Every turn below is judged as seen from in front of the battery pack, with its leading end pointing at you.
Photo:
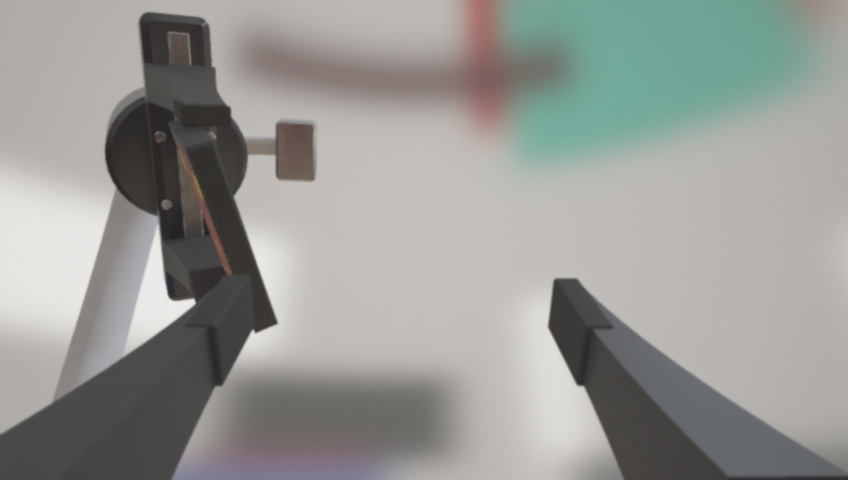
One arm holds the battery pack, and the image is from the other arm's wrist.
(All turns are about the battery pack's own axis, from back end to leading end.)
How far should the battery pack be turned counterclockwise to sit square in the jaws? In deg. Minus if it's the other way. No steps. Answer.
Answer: -15
